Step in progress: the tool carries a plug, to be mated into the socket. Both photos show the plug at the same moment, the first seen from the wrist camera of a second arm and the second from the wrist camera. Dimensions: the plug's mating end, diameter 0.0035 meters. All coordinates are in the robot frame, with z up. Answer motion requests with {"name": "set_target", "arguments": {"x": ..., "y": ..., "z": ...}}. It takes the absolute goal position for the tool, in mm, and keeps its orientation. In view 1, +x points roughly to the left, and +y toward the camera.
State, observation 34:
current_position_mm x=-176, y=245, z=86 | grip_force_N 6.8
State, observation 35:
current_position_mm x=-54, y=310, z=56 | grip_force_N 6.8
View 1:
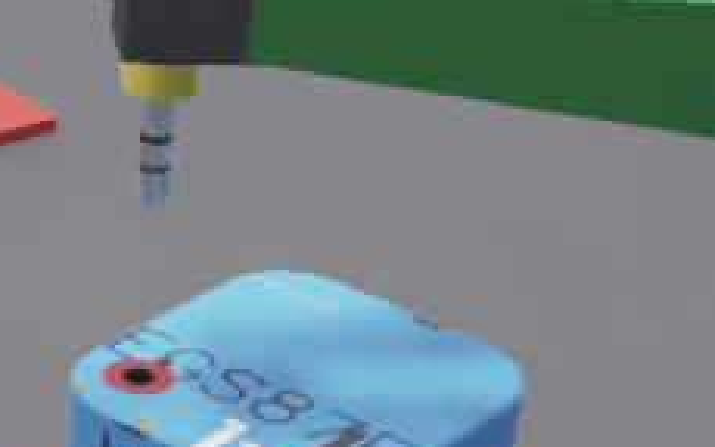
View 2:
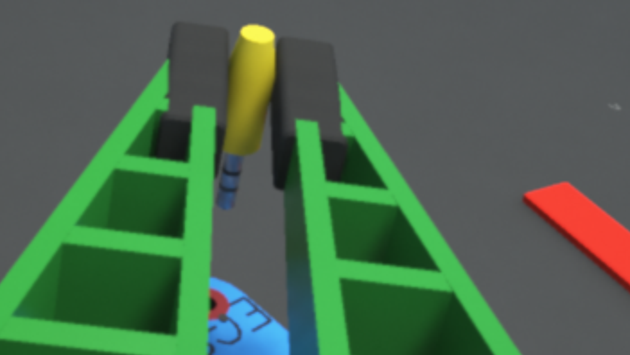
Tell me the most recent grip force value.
6.8 N

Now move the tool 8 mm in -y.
{"name": "set_target", "arguments": {"x": -54, "y": 302, "z": 56}}

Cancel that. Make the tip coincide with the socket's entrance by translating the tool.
{"name": "set_target", "arguments": {"x": -54, "y": 310, "z": 33}}

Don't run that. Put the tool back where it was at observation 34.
{"name": "set_target", "arguments": {"x": -176, "y": 245, "z": 86}}
